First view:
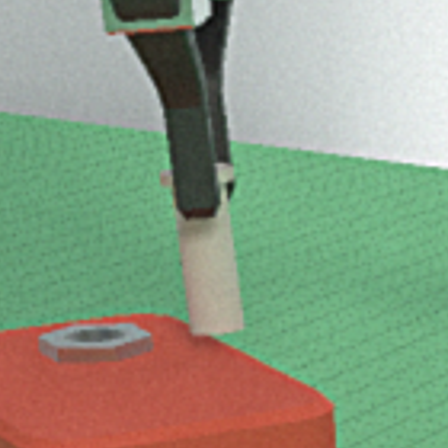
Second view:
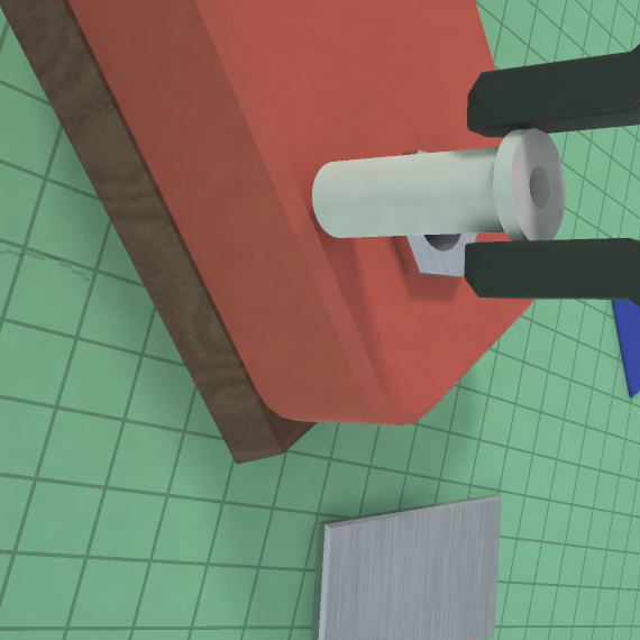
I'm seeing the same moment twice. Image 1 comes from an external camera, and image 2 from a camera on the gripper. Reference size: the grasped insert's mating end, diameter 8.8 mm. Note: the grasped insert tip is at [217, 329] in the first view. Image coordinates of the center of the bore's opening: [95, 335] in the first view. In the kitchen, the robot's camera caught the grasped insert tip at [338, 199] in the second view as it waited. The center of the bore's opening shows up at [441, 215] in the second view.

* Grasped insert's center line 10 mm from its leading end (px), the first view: [209, 269]
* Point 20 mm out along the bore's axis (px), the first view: [84, 215]
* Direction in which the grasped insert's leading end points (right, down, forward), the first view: [0.07, 0.95, 0.30]
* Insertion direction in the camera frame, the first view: [0.00, 0.94, 0.34]
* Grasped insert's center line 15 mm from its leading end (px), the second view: [445, 193]
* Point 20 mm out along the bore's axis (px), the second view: [568, 200]
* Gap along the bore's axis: 1 mm
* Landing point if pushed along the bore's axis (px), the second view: [335, 200]
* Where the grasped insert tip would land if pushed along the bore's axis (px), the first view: [218, 332]
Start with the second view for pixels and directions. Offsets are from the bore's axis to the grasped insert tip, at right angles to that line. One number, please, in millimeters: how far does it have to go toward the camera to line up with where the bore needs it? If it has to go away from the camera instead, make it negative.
-20 mm
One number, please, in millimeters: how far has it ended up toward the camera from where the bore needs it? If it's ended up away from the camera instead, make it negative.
+20 mm
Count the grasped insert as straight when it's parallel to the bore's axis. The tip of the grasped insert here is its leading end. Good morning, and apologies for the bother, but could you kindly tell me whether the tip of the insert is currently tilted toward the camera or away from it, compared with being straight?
Toward
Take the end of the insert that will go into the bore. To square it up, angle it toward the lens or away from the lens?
Away from the lens
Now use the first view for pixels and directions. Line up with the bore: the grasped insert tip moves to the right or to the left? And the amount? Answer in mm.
20 mm left
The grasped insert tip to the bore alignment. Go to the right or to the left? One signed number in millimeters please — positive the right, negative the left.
-20
